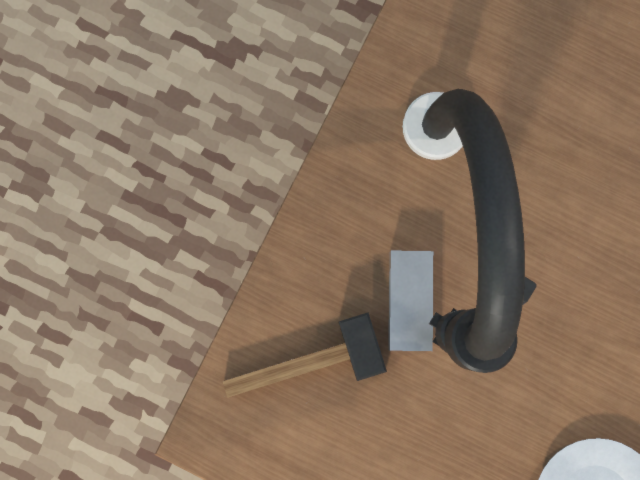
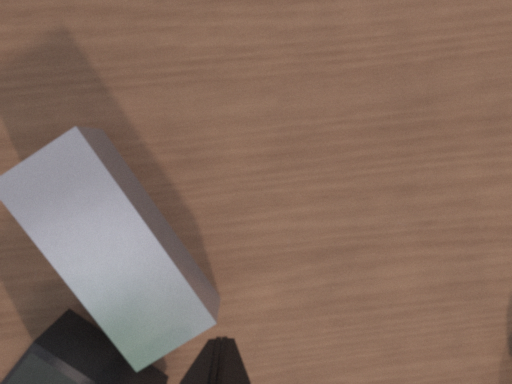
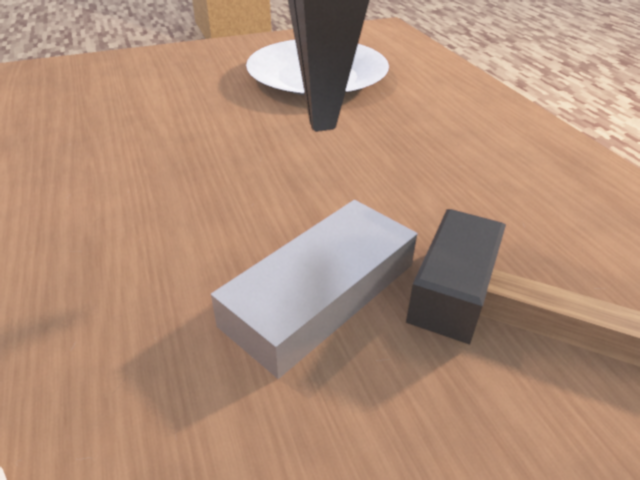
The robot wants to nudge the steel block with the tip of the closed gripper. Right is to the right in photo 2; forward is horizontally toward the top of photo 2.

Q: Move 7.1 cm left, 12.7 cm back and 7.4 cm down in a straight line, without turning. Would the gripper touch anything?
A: Yes.
